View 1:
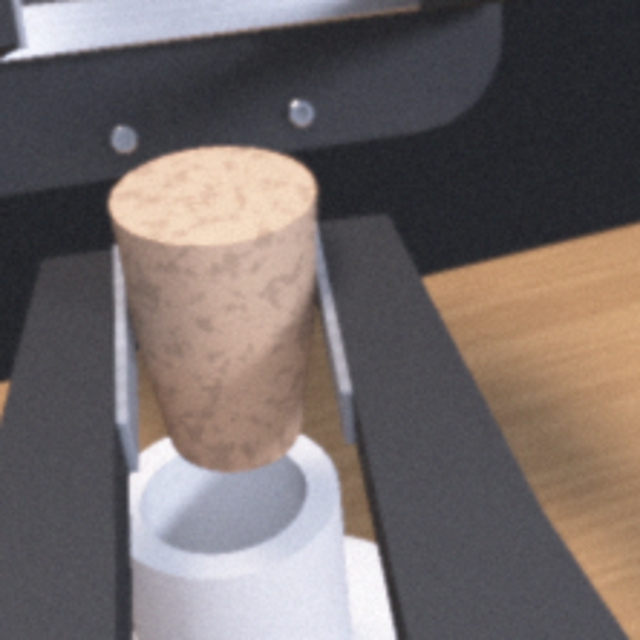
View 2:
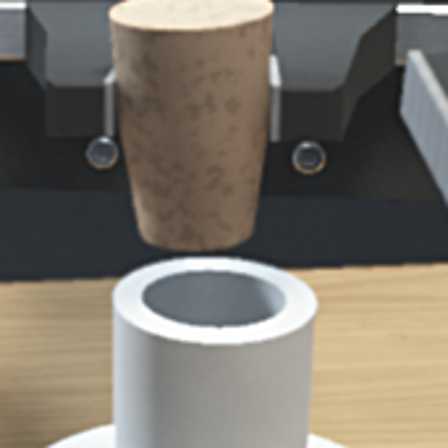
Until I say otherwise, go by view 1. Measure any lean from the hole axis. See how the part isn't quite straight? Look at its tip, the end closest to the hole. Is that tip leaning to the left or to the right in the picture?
Left
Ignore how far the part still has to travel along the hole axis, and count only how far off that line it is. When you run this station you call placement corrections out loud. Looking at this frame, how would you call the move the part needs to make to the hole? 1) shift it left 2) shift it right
1
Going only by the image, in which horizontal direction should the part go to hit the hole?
Leftward
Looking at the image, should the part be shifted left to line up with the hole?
Yes
